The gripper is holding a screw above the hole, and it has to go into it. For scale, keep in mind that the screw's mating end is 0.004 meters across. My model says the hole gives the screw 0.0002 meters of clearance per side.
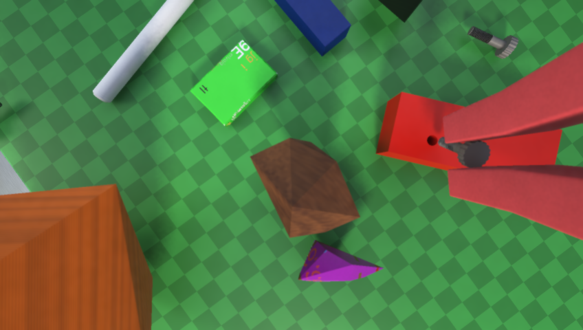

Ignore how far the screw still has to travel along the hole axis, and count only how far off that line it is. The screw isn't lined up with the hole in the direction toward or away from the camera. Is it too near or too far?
Too far
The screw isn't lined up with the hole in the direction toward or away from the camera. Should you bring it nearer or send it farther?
Nearer
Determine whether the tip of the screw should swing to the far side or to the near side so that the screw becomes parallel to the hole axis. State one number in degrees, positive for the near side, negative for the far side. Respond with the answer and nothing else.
-1
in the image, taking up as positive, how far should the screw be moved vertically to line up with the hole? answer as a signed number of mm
+1.2 mm
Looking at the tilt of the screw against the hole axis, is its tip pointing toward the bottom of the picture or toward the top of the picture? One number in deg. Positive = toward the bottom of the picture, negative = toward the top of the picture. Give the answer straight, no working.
-19
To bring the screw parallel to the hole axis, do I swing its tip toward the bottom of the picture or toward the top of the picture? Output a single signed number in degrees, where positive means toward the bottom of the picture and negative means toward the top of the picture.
19
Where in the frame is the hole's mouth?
(432, 140)
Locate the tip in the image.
(442, 141)
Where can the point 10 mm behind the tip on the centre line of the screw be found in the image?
(458, 147)
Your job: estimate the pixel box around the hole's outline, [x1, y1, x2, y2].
[427, 135, 437, 145]
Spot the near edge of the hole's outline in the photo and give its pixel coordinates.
(427, 141)
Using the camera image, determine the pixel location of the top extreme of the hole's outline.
(431, 135)
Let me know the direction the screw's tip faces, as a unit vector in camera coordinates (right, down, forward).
[-0.10, -0.31, 0.95]
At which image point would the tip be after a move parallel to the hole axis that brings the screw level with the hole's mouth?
(437, 142)
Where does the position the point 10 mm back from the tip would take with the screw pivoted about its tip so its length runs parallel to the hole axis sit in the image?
(457, 138)
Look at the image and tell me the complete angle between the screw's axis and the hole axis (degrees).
19
